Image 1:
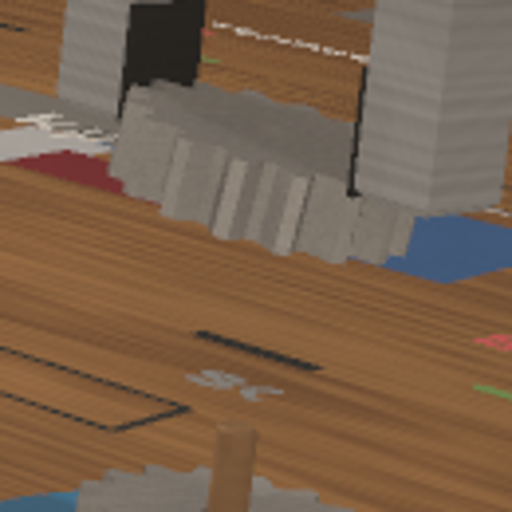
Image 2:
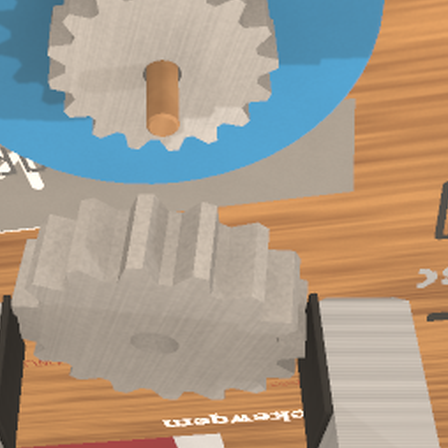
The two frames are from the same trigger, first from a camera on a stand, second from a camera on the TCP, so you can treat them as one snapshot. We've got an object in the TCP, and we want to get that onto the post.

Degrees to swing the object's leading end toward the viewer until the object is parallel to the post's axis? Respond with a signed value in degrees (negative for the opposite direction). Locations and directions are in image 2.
-3.0

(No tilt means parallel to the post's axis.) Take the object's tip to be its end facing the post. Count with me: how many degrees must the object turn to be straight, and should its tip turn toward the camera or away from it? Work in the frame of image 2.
3.0 degrees, away from the camera.

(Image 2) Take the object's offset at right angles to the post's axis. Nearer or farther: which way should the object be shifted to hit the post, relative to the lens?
Farther

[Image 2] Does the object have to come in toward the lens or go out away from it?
out

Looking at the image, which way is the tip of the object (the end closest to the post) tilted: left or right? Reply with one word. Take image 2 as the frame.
right

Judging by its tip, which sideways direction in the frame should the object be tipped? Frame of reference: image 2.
Left
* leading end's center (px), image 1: (255, 206)
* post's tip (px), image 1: (237, 425)
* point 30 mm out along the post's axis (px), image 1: (261, 223)
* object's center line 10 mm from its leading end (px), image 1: (273, 140)
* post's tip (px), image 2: (162, 127)
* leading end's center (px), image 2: (164, 276)
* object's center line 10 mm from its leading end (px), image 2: (155, 335)
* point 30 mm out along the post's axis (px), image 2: (164, 268)
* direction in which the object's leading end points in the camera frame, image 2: [0.13, -0.84, 0.52]
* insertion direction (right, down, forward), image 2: [0.00, -0.82, 0.57]
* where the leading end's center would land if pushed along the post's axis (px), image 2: (162, 120)
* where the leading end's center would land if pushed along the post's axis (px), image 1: (229, 426)
